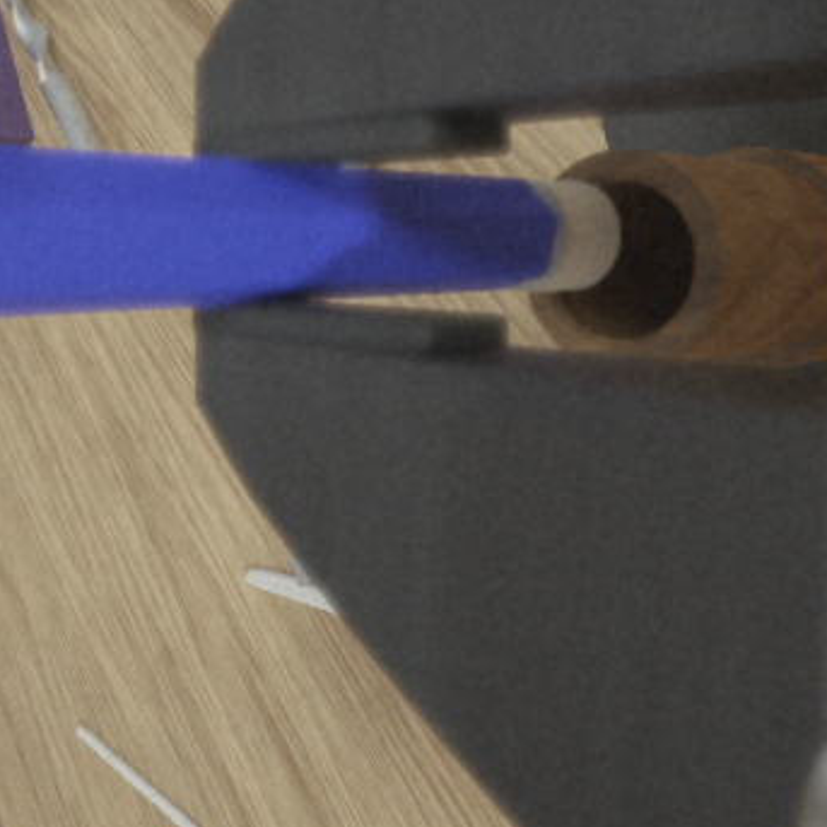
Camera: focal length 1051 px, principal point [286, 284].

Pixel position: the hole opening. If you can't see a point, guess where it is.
[615, 260]
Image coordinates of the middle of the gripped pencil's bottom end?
[577, 235]
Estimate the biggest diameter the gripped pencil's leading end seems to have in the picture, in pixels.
87 px
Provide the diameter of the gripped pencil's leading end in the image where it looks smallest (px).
75 px
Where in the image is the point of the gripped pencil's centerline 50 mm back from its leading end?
[173, 233]
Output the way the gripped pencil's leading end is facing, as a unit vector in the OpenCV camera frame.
[0.75, -0.03, 0.66]
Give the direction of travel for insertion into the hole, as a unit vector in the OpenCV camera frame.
[0.75, -0.02, 0.66]
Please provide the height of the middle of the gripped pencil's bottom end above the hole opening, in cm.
0.12 cm
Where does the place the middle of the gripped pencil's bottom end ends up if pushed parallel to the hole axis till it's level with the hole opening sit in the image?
[584, 235]
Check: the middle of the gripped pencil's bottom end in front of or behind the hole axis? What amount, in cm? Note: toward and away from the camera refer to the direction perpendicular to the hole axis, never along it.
behind, 0.36 cm
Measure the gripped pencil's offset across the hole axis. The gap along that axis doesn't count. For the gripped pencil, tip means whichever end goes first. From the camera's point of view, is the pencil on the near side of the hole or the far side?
The far side.
